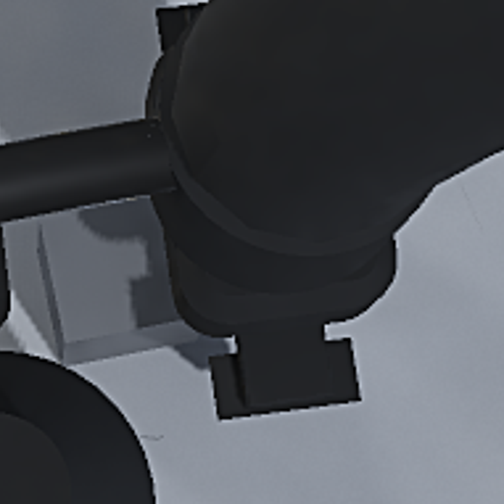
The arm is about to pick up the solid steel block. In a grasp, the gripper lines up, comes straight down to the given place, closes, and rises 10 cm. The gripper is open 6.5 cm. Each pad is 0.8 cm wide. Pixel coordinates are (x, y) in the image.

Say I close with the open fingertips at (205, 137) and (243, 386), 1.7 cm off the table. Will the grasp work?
No.
